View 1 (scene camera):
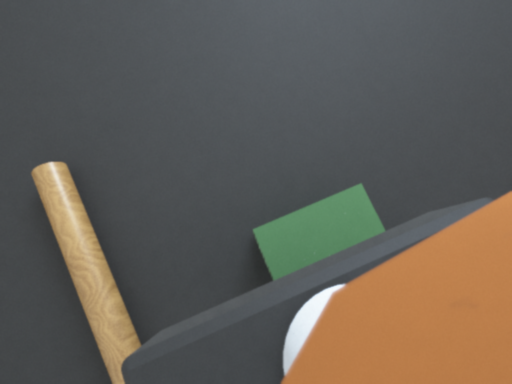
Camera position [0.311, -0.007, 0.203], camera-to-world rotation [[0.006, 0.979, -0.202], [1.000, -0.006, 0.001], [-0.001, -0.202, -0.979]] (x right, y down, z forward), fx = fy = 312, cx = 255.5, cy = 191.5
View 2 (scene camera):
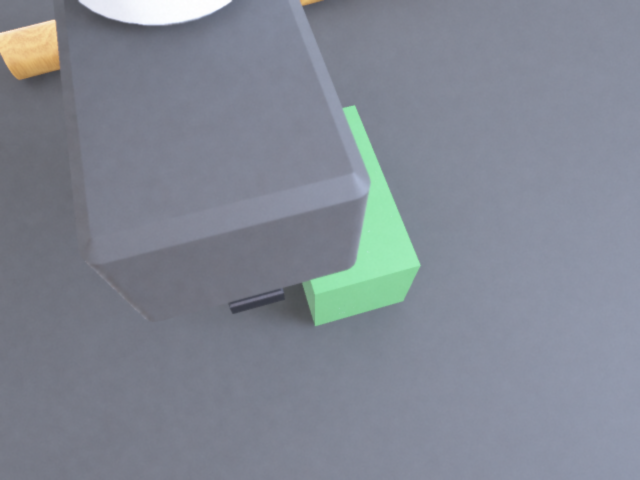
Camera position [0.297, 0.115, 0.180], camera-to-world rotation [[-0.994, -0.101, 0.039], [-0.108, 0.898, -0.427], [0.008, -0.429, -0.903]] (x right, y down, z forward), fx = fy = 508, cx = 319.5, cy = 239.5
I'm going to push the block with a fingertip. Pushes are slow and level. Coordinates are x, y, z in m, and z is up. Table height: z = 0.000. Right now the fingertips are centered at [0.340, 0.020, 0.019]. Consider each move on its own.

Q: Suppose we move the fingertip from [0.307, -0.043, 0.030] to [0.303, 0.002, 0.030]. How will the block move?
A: It slides along with almost no turn.

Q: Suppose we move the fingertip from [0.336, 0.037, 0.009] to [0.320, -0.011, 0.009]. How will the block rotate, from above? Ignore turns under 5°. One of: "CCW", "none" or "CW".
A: CW

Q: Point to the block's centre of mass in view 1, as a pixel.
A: [315, 236]

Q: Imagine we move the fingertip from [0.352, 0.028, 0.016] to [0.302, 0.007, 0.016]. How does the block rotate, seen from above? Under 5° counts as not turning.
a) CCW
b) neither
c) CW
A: c

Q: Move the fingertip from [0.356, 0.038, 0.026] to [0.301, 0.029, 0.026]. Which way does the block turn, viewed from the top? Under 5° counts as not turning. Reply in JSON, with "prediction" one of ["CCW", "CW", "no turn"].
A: {"prediction": "no turn"}

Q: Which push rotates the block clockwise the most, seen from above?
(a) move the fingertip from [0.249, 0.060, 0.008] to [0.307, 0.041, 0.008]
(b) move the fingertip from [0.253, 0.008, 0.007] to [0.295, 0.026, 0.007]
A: (a)

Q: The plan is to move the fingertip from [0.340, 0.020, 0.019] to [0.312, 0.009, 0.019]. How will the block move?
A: It slides, and turns clockwise by about 30° (seen from above).

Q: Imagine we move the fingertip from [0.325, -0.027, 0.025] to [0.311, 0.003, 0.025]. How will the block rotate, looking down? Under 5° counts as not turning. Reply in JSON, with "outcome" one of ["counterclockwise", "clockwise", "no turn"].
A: {"outcome": "no turn"}

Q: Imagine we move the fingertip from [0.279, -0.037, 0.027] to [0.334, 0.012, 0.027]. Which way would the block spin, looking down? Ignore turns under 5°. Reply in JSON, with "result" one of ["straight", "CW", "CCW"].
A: {"result": "CCW"}
